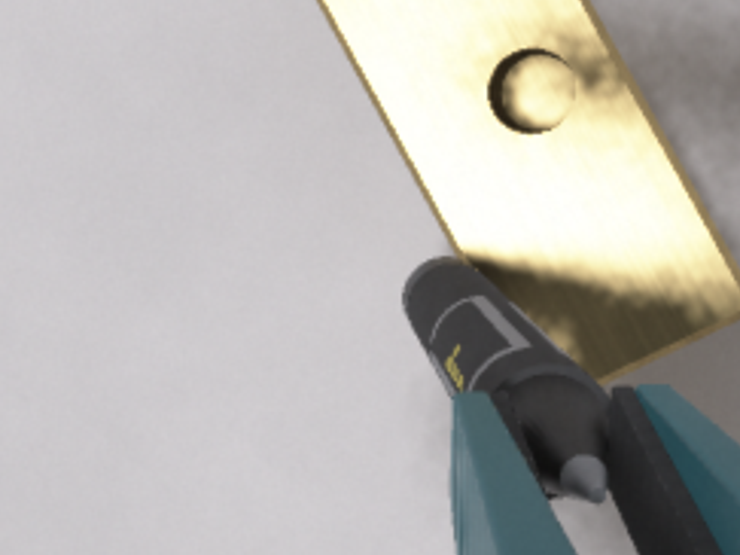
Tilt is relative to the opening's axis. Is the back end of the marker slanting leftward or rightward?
It slants rightward.

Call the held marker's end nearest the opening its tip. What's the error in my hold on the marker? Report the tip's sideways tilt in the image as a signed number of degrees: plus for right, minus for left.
-13°

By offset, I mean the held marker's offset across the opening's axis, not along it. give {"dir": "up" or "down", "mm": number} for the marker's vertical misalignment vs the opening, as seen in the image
{"dir": "down", "mm": 31}

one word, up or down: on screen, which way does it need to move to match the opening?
up

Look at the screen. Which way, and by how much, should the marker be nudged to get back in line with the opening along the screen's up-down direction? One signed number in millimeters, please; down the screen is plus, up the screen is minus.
-31 mm

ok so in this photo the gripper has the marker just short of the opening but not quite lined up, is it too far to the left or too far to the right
too far to the left

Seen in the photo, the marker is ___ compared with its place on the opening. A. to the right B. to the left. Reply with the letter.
B
